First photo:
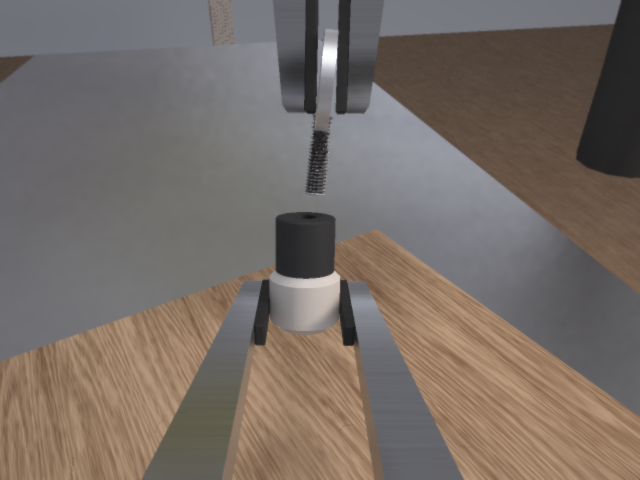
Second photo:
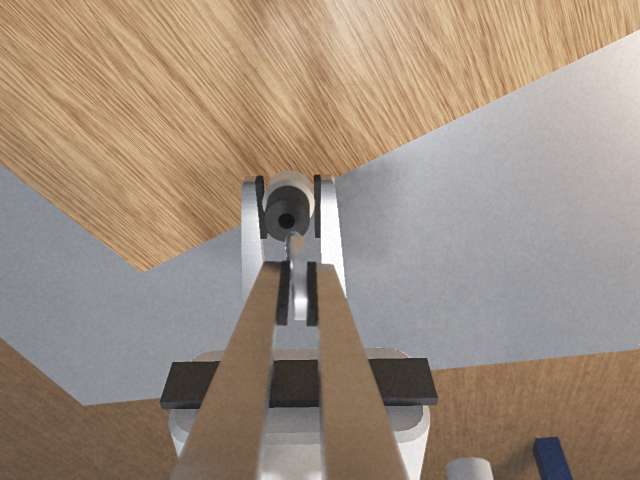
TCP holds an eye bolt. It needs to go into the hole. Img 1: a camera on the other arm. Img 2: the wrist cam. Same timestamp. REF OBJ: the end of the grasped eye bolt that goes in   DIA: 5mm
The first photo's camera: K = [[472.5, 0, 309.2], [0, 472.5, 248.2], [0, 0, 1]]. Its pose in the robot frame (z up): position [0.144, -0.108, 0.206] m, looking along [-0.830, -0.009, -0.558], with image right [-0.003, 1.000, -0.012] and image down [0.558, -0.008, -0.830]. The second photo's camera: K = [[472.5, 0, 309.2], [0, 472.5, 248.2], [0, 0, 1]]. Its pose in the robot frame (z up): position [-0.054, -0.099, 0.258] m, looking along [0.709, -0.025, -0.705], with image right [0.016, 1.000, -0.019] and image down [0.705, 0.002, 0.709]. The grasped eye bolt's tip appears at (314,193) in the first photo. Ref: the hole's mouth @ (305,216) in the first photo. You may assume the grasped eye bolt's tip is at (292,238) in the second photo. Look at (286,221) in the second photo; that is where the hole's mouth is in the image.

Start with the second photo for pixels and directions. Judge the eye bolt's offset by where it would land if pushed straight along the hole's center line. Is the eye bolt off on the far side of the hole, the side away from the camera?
Yes
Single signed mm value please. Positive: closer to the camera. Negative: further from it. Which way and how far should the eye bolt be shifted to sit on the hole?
3
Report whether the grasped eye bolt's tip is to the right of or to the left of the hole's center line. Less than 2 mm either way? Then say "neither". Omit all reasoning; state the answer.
right
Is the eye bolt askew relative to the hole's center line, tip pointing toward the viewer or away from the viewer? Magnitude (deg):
1 degree away
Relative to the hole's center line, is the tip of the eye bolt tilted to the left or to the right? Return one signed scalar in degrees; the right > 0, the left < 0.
-5
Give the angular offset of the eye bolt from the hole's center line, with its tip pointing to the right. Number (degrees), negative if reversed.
-5
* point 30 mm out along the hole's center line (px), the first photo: (306,86)
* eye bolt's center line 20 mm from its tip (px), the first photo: (323,104)
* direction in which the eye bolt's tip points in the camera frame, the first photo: [-0.10, 0.97, 0.24]
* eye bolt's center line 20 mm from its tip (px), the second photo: (296,269)
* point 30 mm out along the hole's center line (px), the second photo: (281,265)
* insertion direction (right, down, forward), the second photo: [0.00, -0.43, 0.90]
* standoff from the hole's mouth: 0.006 m
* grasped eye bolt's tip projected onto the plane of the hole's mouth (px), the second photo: (293,230)
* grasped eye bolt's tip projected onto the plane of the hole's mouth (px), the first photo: (314,219)
